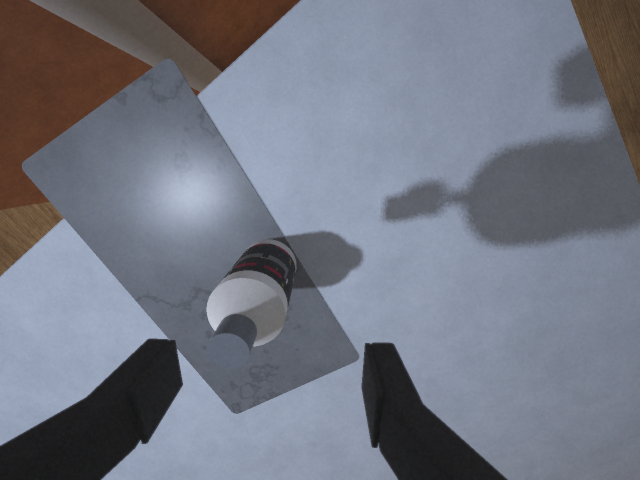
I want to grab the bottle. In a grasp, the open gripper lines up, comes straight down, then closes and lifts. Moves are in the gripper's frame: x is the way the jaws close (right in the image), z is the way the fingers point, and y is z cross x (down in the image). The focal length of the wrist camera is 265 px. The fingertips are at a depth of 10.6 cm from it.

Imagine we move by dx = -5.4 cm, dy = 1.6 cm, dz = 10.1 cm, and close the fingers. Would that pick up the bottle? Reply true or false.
false

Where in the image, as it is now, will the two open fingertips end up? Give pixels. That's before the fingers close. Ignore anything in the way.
(180, 282) and (273, 283)

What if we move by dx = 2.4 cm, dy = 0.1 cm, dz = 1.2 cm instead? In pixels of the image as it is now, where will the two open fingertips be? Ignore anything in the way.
(247, 345) and (411, 348)

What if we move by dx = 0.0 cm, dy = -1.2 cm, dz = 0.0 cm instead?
(175, 336) and (364, 339)
